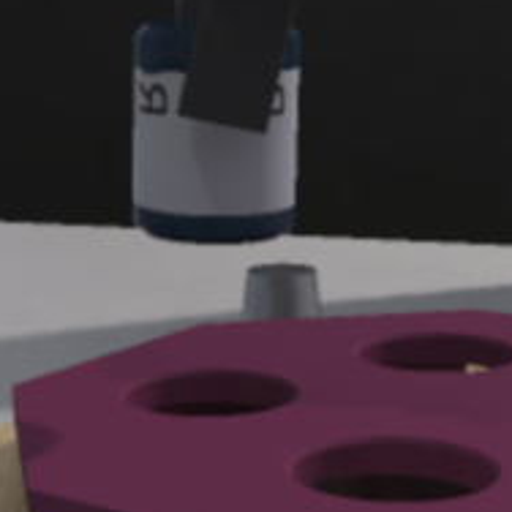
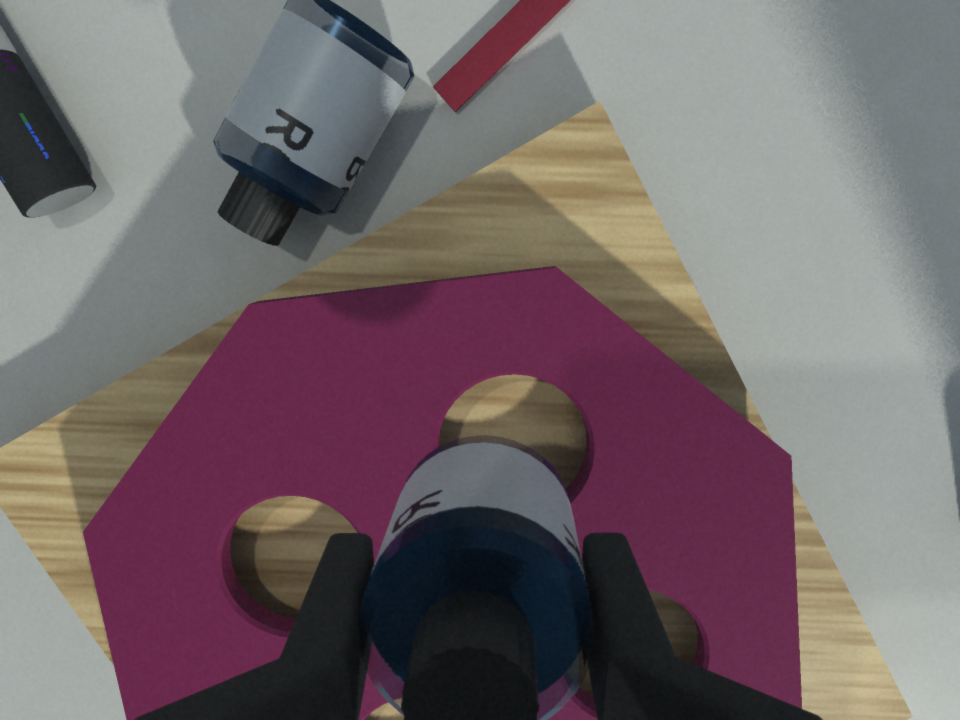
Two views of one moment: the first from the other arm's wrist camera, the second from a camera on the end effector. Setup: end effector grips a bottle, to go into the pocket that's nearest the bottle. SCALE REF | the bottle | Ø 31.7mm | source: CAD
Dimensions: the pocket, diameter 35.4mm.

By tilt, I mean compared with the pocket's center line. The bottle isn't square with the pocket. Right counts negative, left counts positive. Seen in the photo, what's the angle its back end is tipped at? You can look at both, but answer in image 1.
-1.9°

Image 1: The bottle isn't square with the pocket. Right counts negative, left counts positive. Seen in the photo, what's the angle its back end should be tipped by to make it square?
1.9°

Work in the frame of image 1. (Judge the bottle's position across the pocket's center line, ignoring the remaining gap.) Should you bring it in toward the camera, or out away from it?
Out away from it

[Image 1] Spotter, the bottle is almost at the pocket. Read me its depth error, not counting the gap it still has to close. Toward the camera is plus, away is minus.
+6 mm

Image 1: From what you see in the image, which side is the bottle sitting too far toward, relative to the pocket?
The right
